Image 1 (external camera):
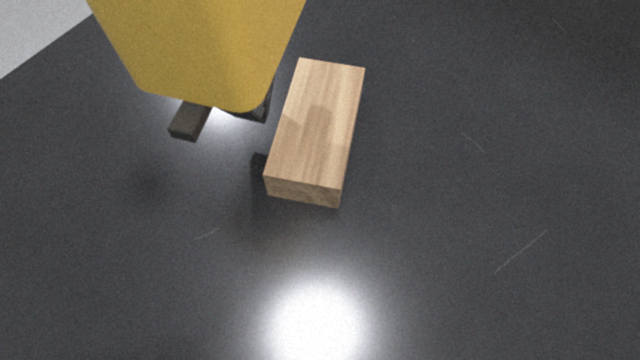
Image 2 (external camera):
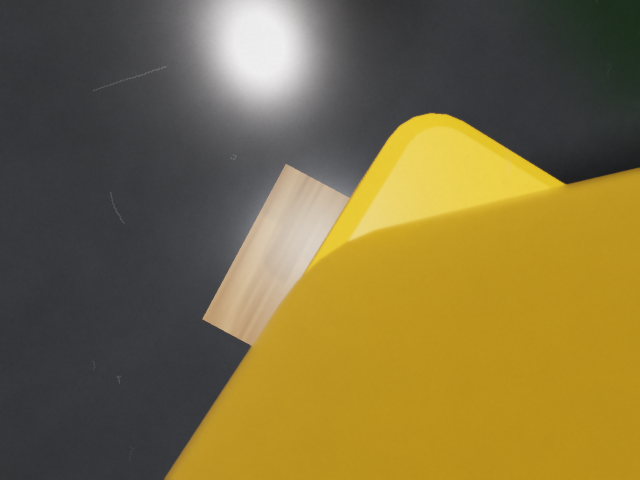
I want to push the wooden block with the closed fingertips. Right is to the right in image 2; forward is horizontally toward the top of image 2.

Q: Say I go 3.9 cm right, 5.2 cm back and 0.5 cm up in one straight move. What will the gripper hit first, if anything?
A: Nothing
